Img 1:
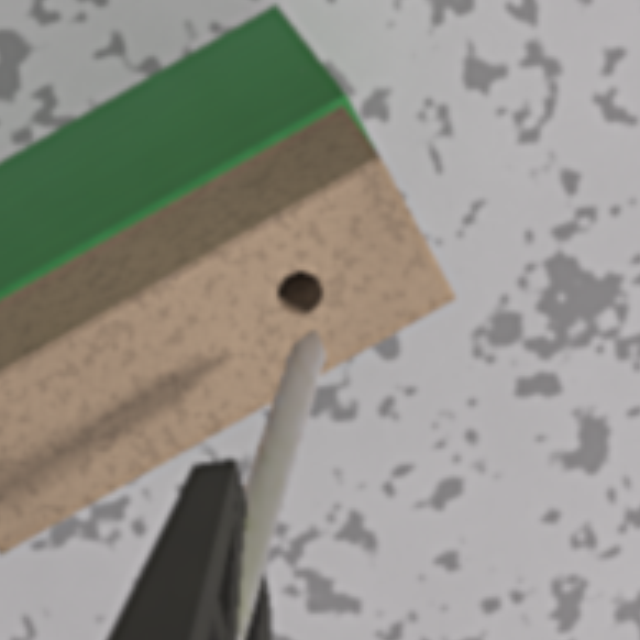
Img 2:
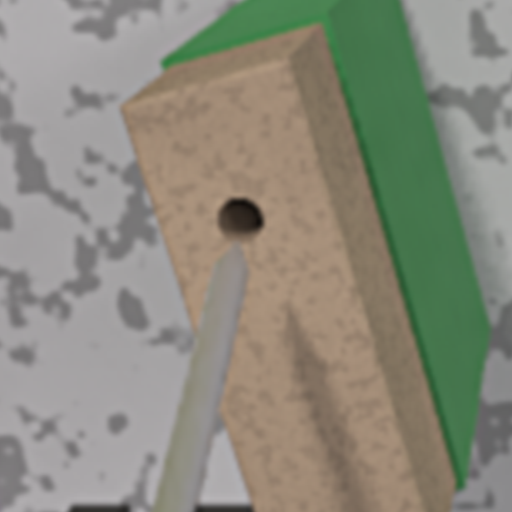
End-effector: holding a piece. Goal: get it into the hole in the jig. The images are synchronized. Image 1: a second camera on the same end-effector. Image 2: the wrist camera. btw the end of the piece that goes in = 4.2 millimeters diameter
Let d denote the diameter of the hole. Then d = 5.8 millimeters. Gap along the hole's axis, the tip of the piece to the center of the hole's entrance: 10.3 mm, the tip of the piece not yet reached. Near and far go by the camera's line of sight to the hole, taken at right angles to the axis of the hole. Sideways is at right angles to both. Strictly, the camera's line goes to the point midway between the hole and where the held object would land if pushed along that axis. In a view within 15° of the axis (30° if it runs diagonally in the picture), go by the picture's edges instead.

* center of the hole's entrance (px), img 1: (300, 293)
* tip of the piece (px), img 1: (314, 331)
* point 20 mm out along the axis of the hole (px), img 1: (324, 347)
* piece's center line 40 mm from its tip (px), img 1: (262, 500)
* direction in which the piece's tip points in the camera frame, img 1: [0.09, -0.48, 0.87]
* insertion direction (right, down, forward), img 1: [-0.18, -0.39, 0.90]
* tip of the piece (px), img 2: (237, 242)
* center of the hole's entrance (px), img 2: (240, 220)
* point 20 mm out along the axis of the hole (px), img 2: (208, 264)
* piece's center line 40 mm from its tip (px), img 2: (187, 457)
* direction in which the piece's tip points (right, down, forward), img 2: [0.09, -0.61, 0.79]
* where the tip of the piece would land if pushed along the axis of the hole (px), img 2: (253, 220)
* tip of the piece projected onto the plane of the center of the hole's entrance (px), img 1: (302, 304)
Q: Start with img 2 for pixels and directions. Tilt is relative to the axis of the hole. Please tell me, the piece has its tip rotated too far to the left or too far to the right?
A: Too far to the left.
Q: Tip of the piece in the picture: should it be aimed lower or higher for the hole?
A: lower
